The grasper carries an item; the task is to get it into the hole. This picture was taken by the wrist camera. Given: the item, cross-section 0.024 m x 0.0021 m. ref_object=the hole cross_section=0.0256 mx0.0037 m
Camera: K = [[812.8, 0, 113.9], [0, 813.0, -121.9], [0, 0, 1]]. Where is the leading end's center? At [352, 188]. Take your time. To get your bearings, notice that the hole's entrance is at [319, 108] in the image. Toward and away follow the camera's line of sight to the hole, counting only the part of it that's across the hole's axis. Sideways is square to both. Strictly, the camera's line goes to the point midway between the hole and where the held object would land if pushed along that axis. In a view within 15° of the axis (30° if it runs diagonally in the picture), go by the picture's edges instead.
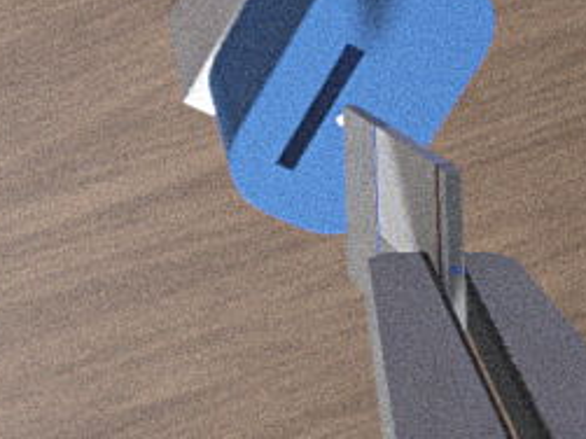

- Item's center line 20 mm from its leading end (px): [409, 241]
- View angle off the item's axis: 25°
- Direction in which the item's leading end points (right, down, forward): [-0.06, 0.06, 1.00]
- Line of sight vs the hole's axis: 32°
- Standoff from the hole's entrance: 2.37 cm
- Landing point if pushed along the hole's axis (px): [311, 107]
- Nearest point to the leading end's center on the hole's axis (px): [362, 190]
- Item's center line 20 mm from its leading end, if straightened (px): [401, 287]
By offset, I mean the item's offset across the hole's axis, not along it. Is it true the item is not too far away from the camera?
Yes
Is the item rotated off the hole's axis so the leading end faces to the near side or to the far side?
Far side
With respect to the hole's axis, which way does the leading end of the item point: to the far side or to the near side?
Far side
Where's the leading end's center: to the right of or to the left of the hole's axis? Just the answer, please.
Left
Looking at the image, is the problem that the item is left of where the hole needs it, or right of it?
It's left of it.
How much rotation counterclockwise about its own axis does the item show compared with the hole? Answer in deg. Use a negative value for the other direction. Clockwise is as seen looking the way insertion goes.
+26
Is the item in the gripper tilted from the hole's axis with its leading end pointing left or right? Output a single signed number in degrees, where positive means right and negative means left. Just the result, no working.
-10
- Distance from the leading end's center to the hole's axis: 0.16 cm
